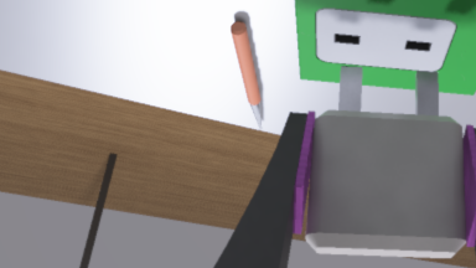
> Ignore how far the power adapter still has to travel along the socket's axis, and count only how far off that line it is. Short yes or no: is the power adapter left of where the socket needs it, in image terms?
No

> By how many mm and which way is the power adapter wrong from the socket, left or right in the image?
2.5 mm right

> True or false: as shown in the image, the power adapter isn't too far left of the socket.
True

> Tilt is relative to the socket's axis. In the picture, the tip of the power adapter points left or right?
left

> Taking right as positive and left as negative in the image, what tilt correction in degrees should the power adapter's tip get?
2.1°

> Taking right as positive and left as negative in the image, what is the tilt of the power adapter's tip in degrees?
-2.1°

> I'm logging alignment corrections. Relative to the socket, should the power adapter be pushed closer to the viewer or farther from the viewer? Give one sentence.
It should be pushed farther from the viewer.

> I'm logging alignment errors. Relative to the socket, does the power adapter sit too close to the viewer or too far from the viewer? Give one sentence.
It sits too close to the viewer.
